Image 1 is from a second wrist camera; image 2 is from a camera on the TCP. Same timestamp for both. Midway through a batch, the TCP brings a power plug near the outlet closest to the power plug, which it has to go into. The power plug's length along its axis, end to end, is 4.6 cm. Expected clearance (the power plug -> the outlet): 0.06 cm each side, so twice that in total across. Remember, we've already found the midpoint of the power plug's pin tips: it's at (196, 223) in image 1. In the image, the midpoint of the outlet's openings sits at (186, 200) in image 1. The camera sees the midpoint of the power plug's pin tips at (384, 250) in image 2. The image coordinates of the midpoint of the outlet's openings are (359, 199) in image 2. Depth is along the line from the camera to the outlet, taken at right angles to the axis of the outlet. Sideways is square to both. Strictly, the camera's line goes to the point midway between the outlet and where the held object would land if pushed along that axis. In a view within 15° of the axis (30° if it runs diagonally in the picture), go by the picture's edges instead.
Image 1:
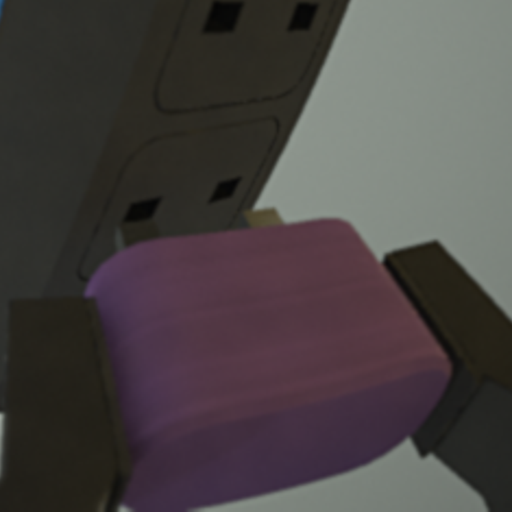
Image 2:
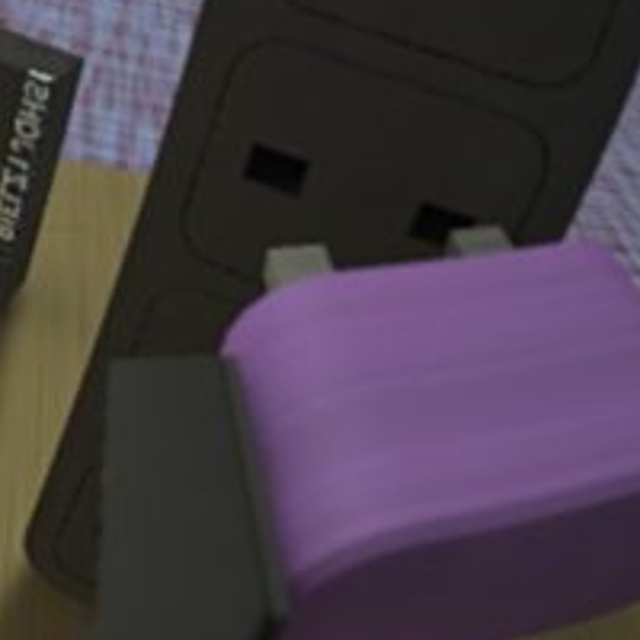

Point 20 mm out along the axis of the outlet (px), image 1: (258, 273)
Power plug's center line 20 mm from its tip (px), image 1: (234, 306)
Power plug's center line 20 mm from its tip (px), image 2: (440, 371)
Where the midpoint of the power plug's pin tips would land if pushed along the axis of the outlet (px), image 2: (389, 222)
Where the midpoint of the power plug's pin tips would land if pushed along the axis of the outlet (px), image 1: (171, 198)
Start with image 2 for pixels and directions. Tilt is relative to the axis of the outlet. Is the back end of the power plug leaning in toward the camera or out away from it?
away
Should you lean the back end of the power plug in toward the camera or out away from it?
toward
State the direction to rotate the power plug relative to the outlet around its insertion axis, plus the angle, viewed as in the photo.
clockwise, 13°
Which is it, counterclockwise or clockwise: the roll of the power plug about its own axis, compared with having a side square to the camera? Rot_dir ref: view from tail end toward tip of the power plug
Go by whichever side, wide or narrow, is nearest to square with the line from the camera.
Clockwise
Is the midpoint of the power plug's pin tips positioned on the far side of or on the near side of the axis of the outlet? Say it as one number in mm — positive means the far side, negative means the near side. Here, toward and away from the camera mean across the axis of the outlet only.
2
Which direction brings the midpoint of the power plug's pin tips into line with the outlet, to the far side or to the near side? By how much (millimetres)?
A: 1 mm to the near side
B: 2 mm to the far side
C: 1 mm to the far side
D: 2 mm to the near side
D
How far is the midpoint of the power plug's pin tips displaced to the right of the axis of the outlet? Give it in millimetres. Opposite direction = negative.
4
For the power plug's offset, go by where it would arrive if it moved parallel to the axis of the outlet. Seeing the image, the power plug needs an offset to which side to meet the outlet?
The left
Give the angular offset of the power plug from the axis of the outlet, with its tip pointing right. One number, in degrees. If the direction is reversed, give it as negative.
-24
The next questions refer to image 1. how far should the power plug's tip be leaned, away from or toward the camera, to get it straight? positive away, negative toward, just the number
-22°
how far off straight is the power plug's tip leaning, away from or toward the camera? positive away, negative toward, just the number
+22°
